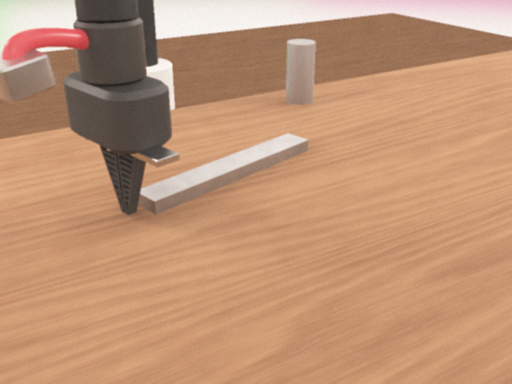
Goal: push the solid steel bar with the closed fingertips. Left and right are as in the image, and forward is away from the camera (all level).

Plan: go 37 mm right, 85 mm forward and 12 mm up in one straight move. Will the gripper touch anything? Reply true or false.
true
